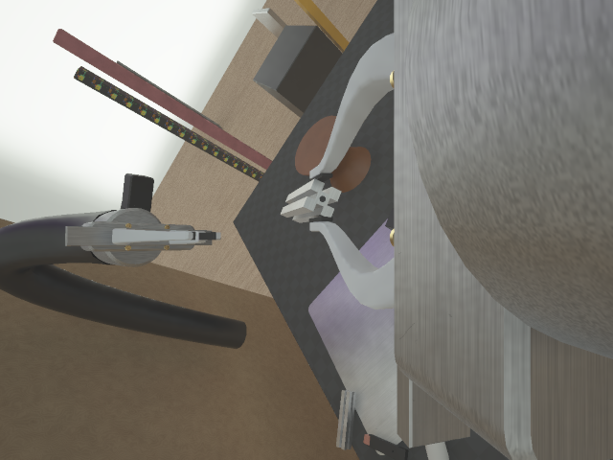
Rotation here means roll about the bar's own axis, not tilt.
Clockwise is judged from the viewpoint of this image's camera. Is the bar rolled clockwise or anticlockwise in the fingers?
Clockwise
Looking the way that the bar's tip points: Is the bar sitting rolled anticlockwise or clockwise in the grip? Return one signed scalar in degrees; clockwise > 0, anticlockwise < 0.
23
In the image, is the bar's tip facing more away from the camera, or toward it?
Away
